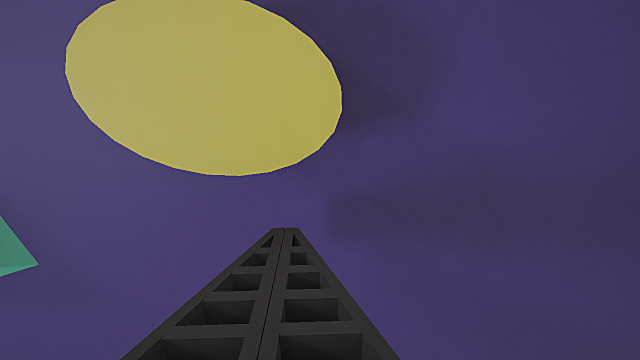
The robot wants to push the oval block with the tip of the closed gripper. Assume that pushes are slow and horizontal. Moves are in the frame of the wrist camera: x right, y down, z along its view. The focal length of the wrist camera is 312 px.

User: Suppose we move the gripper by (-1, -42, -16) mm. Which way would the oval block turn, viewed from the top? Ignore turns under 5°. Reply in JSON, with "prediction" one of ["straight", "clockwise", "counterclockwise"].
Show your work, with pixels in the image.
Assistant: The push goes from (286, 249) to (278, 123).
In the image, it goes mostly up.
The center of mass is at (227, 85).
The push's line passes right of the center of mass.
Pushing up, right of the center of mass, turns it counterclockwise.
Answer: {"prediction": "counterclockwise"}

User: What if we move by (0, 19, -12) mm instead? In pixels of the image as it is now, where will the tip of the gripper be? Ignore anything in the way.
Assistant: (282, 317)

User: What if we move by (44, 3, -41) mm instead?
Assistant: (462, 302)
